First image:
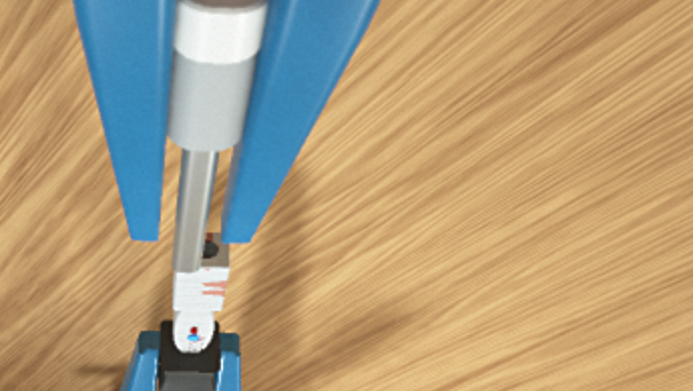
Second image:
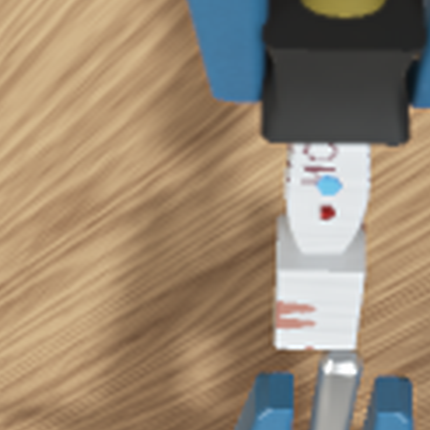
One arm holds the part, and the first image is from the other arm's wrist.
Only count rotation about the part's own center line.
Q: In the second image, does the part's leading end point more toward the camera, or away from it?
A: Away
